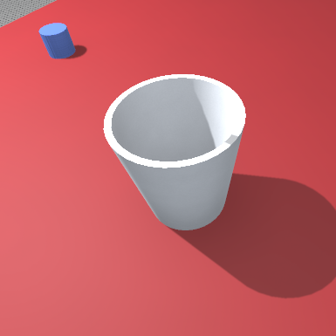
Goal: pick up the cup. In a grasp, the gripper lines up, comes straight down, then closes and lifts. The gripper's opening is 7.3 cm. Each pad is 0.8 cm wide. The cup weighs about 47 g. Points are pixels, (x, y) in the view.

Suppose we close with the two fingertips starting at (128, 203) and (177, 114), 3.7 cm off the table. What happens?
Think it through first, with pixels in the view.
Way in: clear.
The fingers overlap it by 3.5 cm from their tips.
Width at the pads: 6.5 cm
Once gripped, the pads press on it about 20° from head-on.
Weight: about 47 g
Center of mass: (183, 164), 1.7 cm horizontally from the middle of where it's gripped
The pads can hold that.
Answer: It's held firmly, and lifts cleanly.
